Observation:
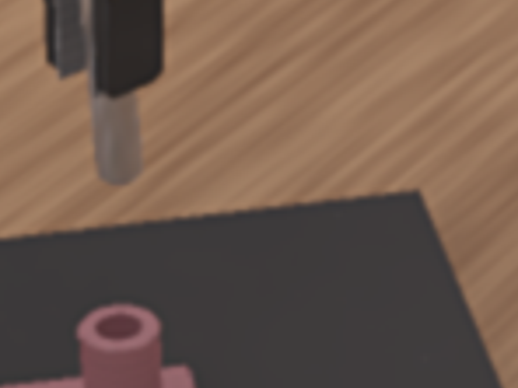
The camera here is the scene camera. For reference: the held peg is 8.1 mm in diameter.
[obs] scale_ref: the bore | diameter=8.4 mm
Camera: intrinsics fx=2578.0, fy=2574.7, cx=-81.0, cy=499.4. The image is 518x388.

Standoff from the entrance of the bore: 22.6 mm
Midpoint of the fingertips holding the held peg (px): (105, 77)
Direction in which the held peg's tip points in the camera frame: [0.13, 0.76, 0.64]
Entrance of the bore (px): (119, 326)
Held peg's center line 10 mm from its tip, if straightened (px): (117, 125)
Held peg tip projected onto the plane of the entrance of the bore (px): (127, 287)
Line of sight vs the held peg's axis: 57°
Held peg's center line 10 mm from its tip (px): (115, 127)
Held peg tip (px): (120, 176)
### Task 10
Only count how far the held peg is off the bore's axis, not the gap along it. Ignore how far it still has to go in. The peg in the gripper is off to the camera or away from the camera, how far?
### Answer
Away from the camera, 12.1 mm.
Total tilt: 3°
